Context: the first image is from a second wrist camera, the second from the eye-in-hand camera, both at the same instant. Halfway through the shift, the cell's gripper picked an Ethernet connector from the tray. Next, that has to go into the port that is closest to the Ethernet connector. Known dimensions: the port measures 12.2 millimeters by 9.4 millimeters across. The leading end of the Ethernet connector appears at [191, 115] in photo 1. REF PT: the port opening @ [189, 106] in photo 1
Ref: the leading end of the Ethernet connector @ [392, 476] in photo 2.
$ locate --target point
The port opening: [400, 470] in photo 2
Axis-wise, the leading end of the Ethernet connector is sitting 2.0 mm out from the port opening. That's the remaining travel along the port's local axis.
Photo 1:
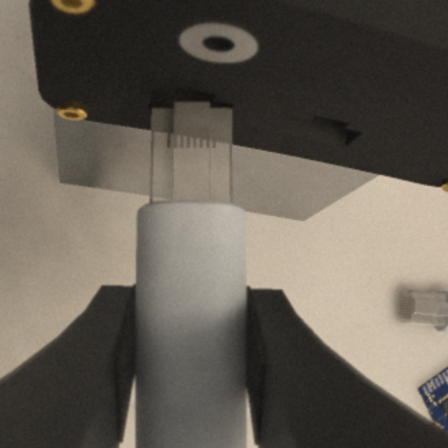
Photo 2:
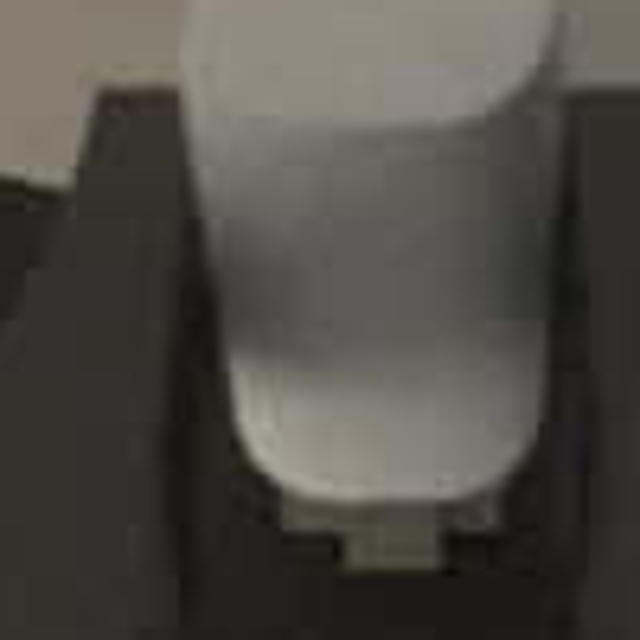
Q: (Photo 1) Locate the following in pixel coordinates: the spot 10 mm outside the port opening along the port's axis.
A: [181, 167]
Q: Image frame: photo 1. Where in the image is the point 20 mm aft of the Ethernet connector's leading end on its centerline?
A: [191, 245]
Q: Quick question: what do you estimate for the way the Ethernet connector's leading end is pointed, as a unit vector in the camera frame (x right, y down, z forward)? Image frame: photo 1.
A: [0.00, -0.99, 0.10]
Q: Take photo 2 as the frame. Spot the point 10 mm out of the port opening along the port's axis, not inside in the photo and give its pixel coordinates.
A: [418, 407]
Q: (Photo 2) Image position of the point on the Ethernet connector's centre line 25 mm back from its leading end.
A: [384, 297]
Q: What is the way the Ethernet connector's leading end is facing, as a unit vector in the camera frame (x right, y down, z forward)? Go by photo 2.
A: [0.03, 0.54, 0.84]
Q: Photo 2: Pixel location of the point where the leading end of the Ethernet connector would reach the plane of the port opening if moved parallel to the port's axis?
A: [389, 488]
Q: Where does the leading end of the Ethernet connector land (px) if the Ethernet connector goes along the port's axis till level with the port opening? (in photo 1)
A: [193, 103]
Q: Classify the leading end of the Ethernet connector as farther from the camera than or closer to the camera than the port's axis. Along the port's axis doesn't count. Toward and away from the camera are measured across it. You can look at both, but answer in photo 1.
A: Closer
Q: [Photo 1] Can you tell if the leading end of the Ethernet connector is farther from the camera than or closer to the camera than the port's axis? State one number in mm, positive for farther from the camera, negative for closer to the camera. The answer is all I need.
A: -1.1
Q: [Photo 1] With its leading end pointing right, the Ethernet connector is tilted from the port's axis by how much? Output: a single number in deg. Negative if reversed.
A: -6.5
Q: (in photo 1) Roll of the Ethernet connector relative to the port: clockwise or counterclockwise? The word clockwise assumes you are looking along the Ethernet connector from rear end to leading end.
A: Counterclockwise
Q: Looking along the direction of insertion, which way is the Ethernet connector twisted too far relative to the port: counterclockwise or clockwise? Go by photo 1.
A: counterclockwise
